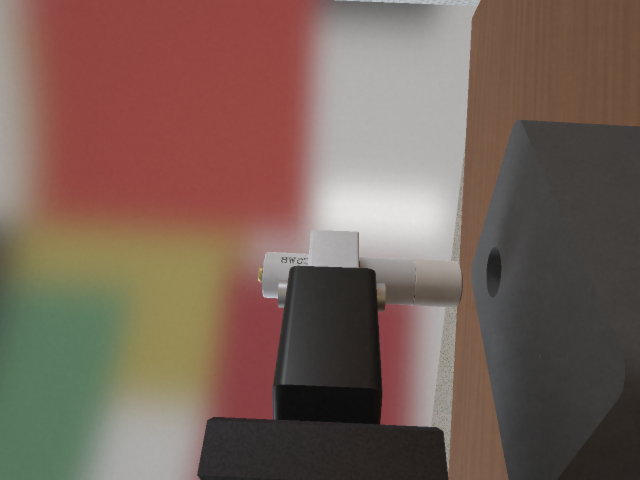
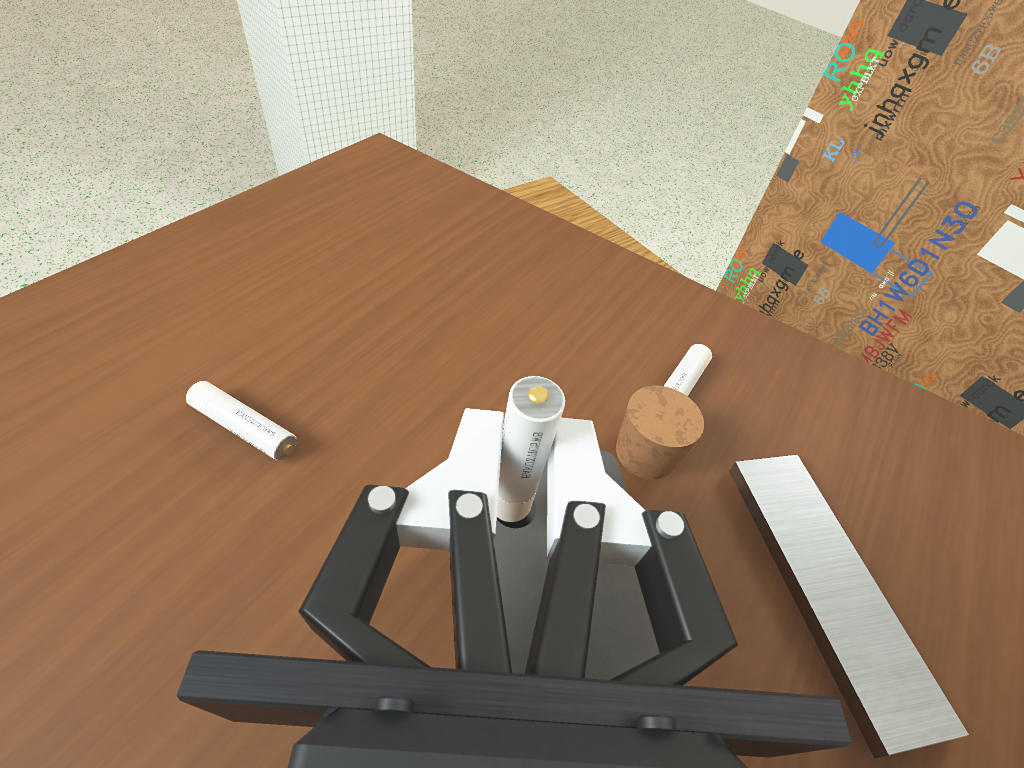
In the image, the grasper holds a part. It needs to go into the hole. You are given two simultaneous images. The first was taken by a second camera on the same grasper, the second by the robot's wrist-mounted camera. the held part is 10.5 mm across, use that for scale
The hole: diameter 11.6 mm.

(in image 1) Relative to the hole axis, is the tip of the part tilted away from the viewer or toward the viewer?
away
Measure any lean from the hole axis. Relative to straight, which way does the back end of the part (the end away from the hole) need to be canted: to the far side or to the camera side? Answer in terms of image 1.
Far side
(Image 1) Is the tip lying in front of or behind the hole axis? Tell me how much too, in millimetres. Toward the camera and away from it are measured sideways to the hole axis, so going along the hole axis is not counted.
0 mm
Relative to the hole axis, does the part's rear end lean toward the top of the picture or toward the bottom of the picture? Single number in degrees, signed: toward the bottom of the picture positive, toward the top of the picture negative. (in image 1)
1
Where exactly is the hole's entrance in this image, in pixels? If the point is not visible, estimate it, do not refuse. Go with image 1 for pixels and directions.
(493,272)
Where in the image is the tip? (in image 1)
(457,284)
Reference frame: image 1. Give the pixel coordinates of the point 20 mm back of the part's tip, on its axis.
(369,279)
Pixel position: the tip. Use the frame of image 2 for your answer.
(510,502)
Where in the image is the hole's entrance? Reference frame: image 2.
(514,507)
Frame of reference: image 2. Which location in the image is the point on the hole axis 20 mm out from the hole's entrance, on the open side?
(523,467)
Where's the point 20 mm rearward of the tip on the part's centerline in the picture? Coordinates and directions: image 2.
(520,462)
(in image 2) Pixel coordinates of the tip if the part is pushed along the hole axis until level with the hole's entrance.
(507,517)
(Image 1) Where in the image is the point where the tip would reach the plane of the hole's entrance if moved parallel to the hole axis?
(492,287)
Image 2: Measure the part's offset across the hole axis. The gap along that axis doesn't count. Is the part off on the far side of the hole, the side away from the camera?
No
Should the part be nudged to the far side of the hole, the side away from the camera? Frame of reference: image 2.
Yes
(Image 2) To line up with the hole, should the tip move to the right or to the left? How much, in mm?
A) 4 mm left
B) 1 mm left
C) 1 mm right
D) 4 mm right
C
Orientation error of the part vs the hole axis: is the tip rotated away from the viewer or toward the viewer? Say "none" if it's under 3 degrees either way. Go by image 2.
none
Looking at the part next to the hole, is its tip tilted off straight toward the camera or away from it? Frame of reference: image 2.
Its tip is tilted off away from the camera.
